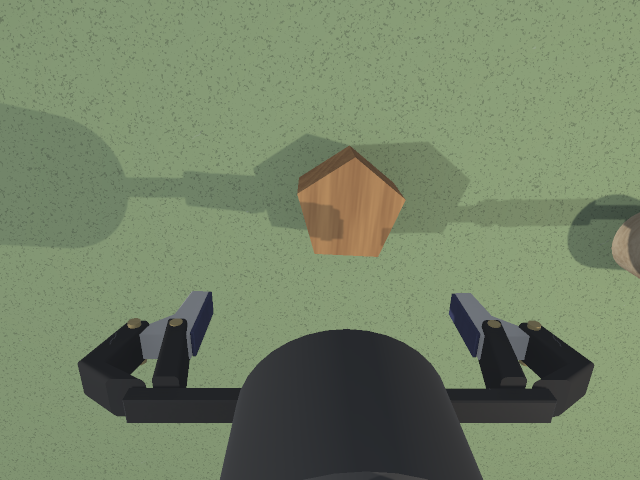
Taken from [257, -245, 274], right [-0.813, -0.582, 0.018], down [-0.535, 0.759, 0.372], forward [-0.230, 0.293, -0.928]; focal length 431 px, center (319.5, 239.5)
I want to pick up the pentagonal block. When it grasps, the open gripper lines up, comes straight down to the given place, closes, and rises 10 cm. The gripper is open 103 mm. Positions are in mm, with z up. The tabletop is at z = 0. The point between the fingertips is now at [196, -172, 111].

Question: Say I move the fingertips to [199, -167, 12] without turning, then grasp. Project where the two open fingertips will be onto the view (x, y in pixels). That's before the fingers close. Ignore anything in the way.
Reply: [236, 228] and [395, 230]

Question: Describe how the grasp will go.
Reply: It's held firmly, and lifts cleanly.

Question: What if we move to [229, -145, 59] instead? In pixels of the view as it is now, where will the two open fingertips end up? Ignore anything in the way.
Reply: [154, 260] and [343, 261]

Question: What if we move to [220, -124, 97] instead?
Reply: [122, 334] and [336, 335]

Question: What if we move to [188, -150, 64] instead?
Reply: [223, 295] and [409, 296]

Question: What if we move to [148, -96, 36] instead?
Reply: [240, 363] and [393, 364]

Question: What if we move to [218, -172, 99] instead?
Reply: [174, 262] and [404, 264]

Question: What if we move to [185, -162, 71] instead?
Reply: [235, 288] and [428, 290]

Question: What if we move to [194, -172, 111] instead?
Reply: [216, 304] and [453, 305]

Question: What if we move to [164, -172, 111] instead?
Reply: [274, 337] and [501, 338]
